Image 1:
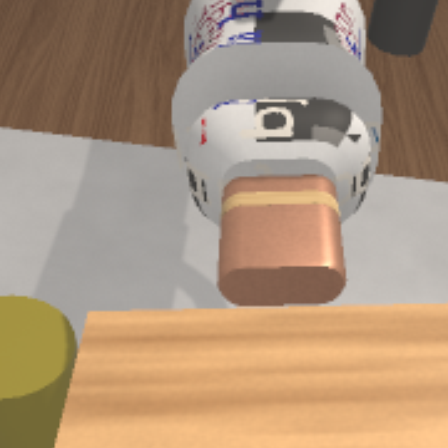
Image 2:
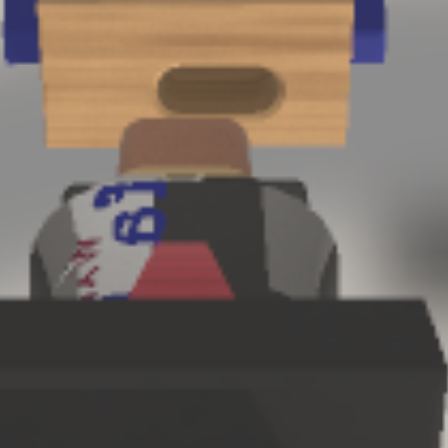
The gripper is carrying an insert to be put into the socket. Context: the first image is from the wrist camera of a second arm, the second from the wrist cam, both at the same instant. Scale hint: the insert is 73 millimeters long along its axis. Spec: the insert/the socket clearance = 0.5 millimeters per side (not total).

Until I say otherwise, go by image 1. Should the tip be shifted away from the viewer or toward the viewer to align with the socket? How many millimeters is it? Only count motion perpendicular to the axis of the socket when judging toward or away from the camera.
0 mm
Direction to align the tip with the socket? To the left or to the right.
Right
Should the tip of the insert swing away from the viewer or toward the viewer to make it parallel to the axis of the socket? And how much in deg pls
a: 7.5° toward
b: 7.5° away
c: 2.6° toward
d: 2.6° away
c
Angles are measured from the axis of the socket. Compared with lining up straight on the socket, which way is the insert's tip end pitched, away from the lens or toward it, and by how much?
Away from the lens, 2.6°
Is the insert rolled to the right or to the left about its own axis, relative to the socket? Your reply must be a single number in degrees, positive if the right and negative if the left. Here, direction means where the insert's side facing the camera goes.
-0.4
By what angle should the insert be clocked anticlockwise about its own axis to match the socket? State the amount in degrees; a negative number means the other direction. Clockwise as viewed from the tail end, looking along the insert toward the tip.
0.4
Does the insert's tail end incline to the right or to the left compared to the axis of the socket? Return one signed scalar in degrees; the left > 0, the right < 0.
0.0
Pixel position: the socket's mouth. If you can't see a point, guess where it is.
(325, 364)
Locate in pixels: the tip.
(282, 286)
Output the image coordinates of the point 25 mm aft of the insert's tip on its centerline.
(279, 191)
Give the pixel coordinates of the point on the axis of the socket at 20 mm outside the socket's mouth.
(318, 274)
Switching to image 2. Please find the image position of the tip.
(184, 138)
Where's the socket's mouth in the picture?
(218, 92)
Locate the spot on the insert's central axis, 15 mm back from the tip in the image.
(184, 190)
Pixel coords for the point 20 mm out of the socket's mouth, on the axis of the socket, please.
(221, 147)
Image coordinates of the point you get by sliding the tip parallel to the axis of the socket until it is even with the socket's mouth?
(184, 93)
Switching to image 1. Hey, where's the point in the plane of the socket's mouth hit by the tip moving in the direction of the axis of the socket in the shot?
(284, 364)
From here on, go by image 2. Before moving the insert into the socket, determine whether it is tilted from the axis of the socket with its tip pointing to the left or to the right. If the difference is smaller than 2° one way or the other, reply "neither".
neither
